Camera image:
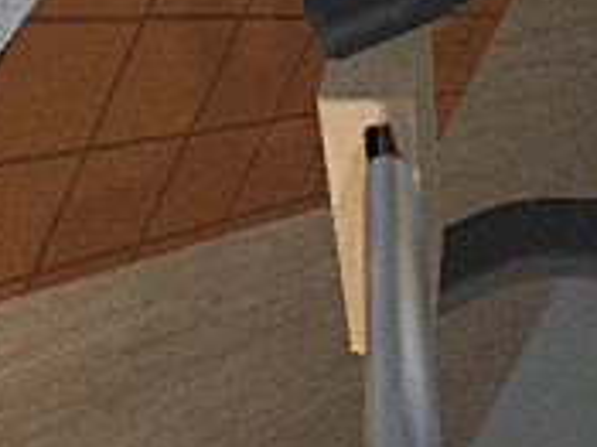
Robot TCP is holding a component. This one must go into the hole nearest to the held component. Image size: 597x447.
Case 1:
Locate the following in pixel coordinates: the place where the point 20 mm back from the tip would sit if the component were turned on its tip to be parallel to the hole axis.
(373, 260)
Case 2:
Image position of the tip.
(390, 154)
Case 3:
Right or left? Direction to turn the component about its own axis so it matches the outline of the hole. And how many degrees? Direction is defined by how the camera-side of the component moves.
4° right
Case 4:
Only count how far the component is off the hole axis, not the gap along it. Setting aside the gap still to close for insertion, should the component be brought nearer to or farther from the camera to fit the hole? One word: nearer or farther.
farther
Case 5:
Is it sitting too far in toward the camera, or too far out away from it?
Too far in toward the camera
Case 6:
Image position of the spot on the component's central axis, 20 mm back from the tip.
(395, 260)
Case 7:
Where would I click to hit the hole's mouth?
(378, 161)
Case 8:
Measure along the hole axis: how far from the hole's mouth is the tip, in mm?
0.3 mm
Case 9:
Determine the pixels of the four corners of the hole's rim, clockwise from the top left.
(362, 124), (387, 125), (394, 196), (370, 194)
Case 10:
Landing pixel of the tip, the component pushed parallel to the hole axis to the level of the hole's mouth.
(390, 153)
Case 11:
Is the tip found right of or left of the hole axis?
right
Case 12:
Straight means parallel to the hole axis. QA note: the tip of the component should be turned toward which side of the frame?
Right
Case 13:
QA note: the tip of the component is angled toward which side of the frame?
Left
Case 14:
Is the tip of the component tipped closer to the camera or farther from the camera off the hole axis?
farther
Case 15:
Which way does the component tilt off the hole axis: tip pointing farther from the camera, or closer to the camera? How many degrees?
2° farther
